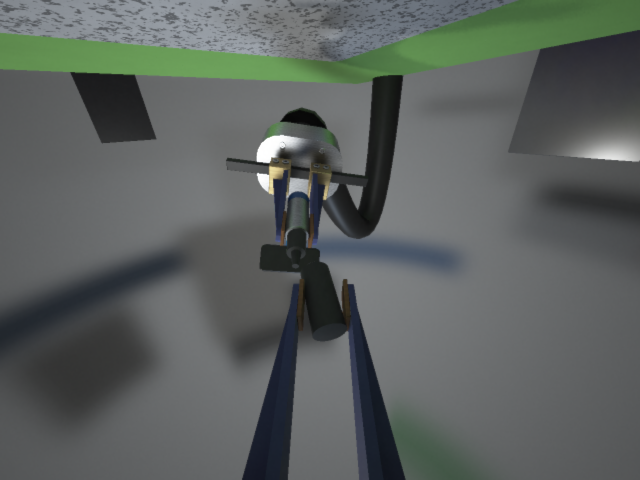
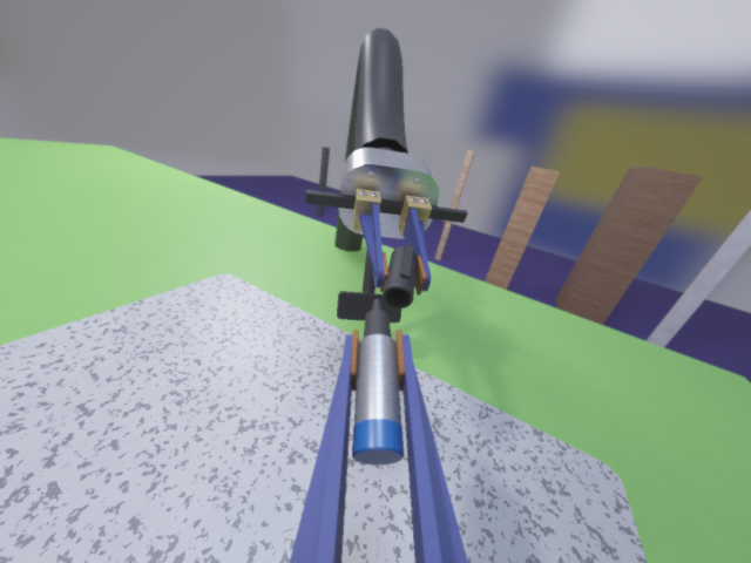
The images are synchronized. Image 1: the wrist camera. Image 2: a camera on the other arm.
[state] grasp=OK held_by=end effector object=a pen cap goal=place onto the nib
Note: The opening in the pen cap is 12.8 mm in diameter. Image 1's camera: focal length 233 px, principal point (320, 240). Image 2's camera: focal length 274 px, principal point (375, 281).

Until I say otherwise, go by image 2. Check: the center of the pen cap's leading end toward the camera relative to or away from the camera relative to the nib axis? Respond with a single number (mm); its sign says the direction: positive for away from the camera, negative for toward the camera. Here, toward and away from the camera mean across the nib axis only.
2
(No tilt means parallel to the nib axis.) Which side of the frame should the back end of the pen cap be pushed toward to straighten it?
Left
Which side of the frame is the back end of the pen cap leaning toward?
Right
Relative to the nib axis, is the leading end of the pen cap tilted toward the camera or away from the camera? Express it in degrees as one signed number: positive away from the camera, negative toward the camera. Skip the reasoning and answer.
-2
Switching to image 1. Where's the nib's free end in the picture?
(295, 266)
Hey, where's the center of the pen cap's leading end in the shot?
(314, 271)
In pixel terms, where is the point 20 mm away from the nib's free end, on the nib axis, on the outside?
(294, 297)
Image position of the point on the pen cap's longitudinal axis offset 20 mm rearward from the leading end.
(322, 302)
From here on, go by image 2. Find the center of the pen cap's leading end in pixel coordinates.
(397, 298)
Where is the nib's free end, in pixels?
(377, 301)
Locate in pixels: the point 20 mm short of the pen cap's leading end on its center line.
(401, 273)
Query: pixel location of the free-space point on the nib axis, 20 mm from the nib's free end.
(376, 274)
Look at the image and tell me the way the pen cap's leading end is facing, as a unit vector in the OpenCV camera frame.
[-0.17, 0.65, -0.74]
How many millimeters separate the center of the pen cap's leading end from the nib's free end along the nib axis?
4 mm
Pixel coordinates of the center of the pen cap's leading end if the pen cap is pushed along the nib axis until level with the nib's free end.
(398, 304)
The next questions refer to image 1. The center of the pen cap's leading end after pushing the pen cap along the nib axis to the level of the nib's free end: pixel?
(314, 265)
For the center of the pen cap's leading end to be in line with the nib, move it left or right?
Left
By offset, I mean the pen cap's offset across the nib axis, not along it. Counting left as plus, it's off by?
-10 mm
